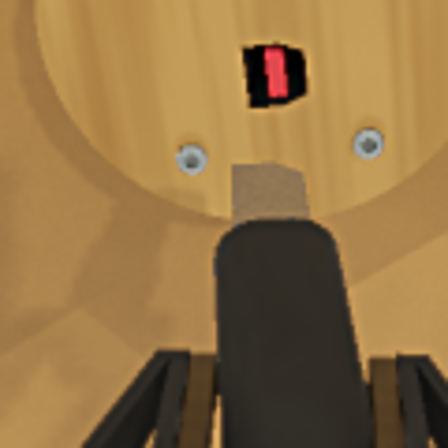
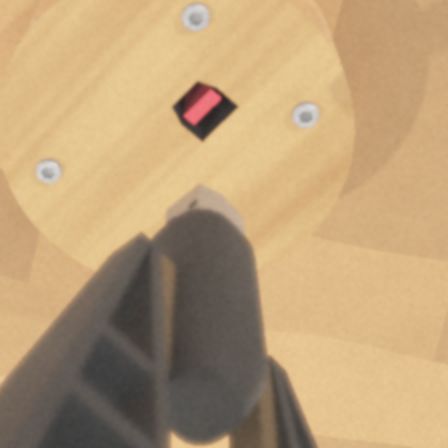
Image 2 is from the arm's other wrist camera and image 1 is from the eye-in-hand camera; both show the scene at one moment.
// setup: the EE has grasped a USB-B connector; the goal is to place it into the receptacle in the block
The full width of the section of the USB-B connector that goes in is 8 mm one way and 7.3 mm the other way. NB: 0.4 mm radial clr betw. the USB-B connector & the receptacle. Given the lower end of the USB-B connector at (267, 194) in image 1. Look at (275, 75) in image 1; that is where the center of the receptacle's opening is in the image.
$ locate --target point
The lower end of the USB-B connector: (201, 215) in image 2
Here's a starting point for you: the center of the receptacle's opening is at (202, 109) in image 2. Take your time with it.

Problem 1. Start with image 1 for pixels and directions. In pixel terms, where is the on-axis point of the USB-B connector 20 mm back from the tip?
(282, 317)
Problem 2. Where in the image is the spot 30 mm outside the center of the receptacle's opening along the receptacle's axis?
(269, 181)
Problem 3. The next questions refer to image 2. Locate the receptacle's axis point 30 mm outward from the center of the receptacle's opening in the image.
(200, 203)
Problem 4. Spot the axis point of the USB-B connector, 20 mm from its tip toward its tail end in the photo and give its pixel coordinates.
(200, 288)
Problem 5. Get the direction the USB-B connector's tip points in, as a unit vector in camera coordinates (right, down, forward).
[0.03, -0.37, 0.93]
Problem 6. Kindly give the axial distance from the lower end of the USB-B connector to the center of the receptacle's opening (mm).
33.0
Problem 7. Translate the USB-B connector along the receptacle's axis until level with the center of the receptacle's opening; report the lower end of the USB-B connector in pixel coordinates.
(203, 110)
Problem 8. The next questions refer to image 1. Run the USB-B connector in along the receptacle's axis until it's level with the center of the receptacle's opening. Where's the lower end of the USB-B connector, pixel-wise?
(274, 75)
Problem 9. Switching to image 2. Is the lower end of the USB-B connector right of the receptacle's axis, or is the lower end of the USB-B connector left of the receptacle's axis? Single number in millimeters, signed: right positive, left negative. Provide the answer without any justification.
+0.1
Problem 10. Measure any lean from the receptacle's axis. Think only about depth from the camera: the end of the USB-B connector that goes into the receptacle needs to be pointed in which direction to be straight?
Toward the camera
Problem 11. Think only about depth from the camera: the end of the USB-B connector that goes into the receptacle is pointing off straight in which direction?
Away from the camera
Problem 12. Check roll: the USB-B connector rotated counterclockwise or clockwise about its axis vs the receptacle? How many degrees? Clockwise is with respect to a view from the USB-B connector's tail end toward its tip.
7° clockwise
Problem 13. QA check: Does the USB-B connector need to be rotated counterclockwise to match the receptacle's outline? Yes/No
Yes
